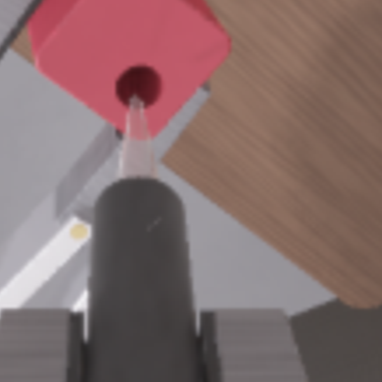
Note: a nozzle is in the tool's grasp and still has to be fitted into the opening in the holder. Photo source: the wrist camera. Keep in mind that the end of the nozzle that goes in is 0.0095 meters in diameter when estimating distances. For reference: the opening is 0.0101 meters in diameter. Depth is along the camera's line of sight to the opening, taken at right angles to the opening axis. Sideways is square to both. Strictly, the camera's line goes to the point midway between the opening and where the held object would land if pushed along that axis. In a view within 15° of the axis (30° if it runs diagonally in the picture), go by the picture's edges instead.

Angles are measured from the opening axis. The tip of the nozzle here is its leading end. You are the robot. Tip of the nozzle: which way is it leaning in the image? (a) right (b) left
a
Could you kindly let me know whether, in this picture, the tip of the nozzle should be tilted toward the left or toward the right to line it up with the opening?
The tip should be tilted toward the left.
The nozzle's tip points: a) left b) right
b
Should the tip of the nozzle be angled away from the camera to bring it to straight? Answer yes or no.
no
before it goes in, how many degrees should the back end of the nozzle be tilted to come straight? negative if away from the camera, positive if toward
-3°
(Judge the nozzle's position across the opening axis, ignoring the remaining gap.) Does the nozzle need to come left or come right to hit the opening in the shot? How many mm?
Right, 2 mm
